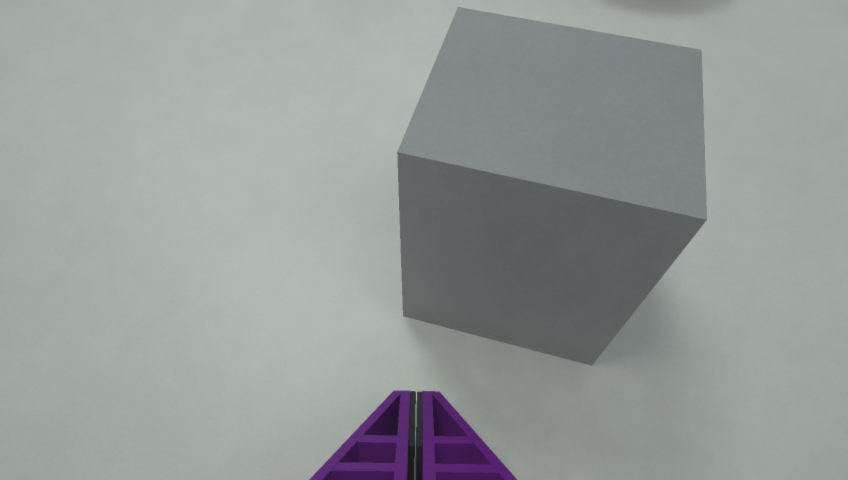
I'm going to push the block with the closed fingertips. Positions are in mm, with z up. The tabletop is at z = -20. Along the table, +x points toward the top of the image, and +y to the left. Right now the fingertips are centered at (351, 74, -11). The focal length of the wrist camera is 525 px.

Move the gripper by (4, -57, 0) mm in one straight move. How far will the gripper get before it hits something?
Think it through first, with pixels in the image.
Path of the gripper's tip: (416, 411) to (672, 392)
Height above the table: 9 mm to 9 mm
Nothing is in the way.
Answer: All the way

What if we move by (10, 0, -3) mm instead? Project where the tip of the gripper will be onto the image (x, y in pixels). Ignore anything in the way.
(416, 368)
